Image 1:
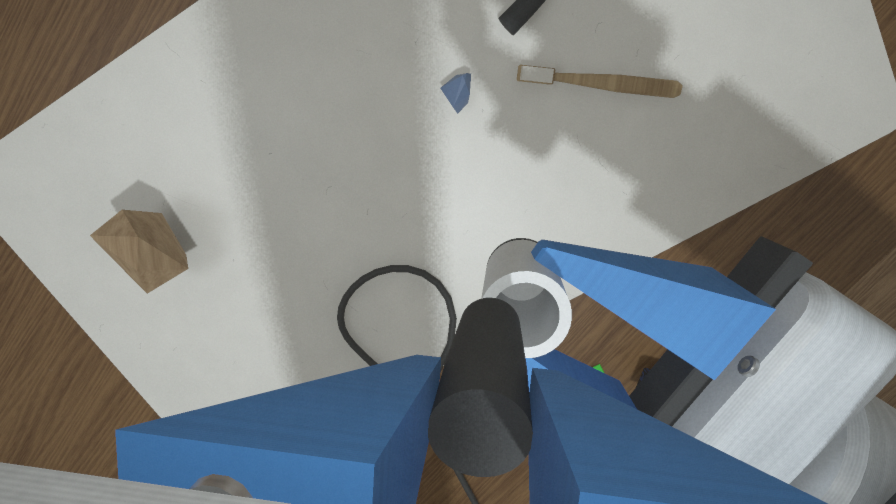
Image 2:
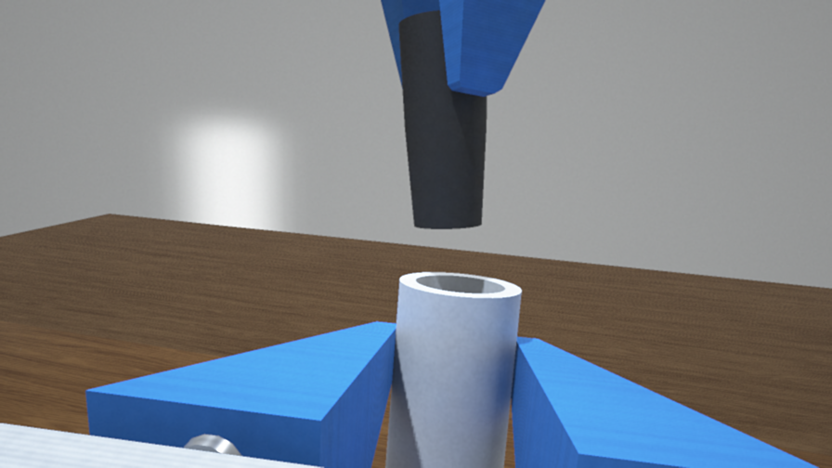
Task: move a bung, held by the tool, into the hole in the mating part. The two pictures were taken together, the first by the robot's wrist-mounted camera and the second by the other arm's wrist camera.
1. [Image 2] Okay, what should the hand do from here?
Tilt the bung's tail end 6° right and 3° to the far side, pivoting on its tip. Shift the bung 3.1 mm right and 7.0 mm to the near side. Then guide it straight in.
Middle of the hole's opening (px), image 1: x=525, y=315
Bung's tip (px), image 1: x=490, y=324
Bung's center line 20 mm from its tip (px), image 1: x=485, y=377
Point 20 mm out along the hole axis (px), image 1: x=528, y=350
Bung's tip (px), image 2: x=447, y=224
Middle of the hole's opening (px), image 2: x=460, y=283
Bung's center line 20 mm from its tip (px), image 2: x=445, y=113
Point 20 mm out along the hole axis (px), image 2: x=470, y=166
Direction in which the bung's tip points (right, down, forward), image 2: [0.03, 0.99, 0.14]
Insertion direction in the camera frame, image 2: [-0.08, 0.99, 0.10]
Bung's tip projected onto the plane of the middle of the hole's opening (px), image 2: x=443, y=275
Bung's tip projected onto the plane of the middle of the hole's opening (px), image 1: x=491, y=310

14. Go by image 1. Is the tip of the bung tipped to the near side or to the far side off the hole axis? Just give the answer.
Near side
